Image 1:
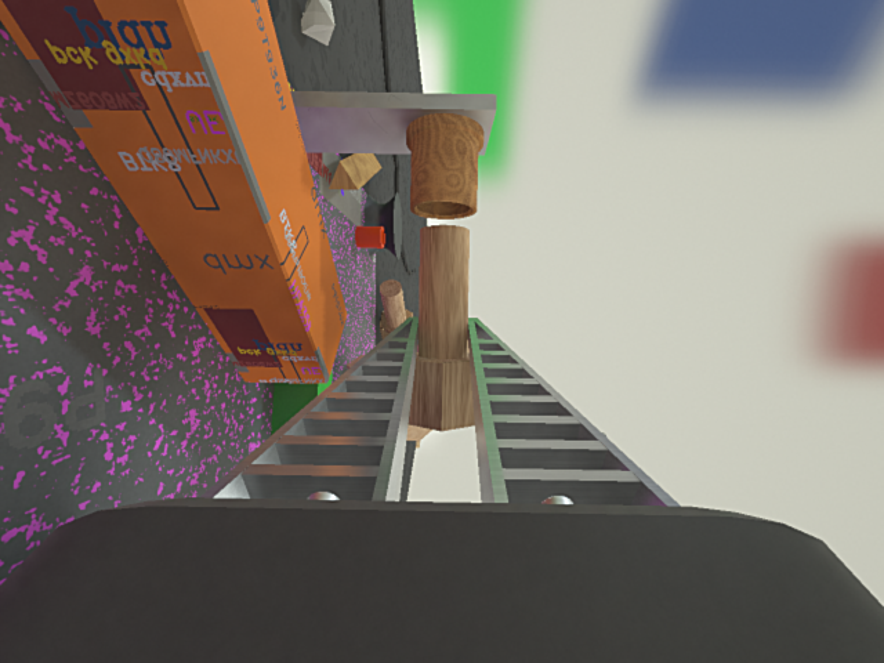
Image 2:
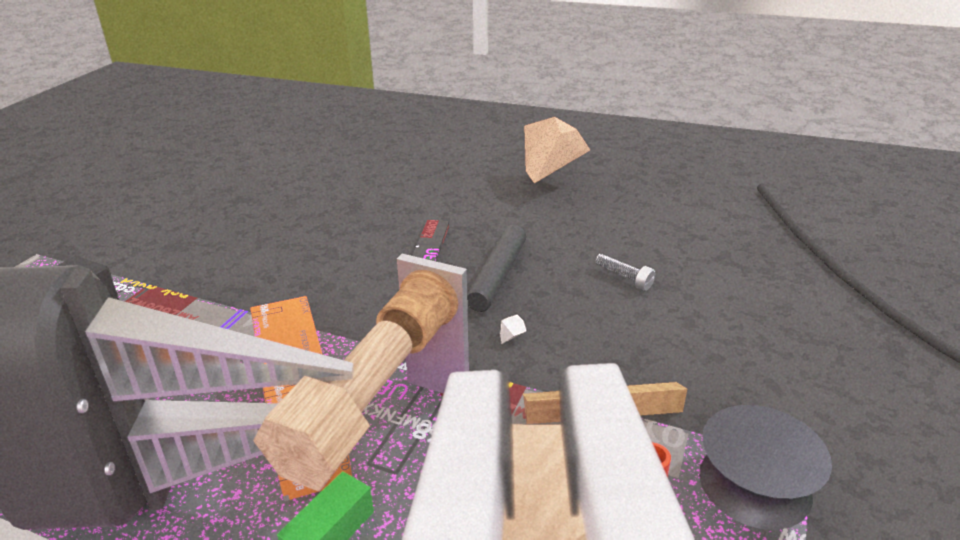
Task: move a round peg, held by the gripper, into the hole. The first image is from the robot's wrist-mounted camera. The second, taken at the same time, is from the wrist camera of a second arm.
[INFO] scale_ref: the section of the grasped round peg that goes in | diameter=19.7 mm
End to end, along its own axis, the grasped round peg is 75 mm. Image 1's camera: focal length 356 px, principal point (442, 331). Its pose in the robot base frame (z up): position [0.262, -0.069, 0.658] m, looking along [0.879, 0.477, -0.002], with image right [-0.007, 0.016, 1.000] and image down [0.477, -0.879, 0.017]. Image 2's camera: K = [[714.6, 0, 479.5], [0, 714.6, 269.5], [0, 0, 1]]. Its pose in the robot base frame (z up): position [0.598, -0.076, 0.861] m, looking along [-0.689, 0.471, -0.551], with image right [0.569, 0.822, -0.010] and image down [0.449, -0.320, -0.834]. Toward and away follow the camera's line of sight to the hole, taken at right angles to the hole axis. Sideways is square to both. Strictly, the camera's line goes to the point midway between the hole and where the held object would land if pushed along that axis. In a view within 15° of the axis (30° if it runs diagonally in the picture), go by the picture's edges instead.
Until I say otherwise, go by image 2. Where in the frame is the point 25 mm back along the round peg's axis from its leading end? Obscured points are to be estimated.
(363, 373)
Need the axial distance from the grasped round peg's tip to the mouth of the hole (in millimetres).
7.9
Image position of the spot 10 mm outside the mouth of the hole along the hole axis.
(390, 343)
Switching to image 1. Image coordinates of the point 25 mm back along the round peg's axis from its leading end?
(443, 294)
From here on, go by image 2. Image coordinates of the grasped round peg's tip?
(392, 339)
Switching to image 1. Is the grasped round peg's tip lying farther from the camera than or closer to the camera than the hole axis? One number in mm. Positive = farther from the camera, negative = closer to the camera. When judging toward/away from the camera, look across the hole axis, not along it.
0.0
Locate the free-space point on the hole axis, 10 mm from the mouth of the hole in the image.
(443, 236)
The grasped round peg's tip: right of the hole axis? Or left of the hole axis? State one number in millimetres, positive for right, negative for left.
0.6
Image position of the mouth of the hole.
(443, 210)
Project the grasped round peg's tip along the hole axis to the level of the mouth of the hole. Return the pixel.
(445, 210)
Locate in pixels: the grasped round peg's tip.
(444, 230)
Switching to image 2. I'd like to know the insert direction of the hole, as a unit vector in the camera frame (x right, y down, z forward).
[0.41, -0.51, 0.76]
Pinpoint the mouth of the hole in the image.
(401, 330)
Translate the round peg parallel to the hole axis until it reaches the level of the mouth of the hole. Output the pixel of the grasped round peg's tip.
(401, 329)
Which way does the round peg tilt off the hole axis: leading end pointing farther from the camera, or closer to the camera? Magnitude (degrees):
0 degrees
